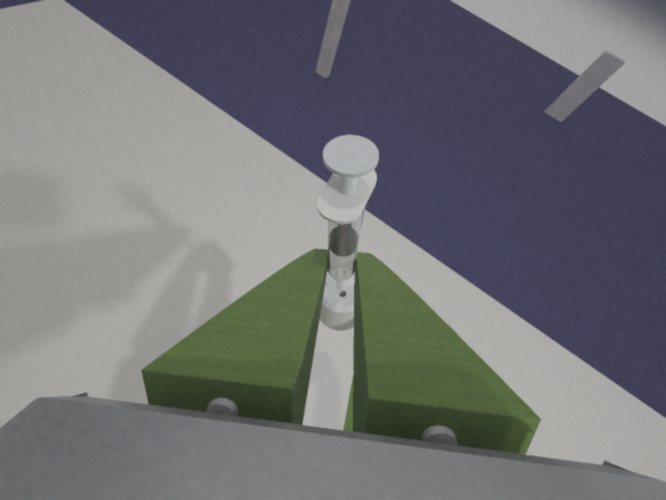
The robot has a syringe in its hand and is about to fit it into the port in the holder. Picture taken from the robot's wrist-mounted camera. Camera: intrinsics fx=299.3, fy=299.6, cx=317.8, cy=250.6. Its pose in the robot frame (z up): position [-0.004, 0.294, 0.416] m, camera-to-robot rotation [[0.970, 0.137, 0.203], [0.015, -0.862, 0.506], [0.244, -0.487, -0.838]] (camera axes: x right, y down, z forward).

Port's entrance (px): [342, 293]
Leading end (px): [339, 286]
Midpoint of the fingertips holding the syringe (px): [341, 259]
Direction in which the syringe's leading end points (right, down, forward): [0.03, 0.50, 0.86]
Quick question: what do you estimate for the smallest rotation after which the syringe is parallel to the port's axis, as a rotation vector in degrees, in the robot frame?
[-7, 2, -2]
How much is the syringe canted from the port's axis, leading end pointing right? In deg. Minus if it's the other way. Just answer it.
1
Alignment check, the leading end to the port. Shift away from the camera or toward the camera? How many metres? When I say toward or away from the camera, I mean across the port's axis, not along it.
Away, 0.001 m
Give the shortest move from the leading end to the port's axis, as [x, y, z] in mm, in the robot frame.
[2.4, 0.6, 0.5]
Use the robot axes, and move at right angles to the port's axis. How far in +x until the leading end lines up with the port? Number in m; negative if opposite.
0.002
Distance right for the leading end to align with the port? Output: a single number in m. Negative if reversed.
0.002
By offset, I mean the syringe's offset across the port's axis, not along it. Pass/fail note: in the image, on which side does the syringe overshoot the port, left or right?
Left
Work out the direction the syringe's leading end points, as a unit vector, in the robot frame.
[0.27, 0.00, -0.96]
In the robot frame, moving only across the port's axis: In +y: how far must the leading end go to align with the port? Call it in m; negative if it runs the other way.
0.001
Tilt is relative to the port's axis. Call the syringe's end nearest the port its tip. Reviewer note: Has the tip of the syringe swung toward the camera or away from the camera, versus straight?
The tip has swung 7° away from the camera.
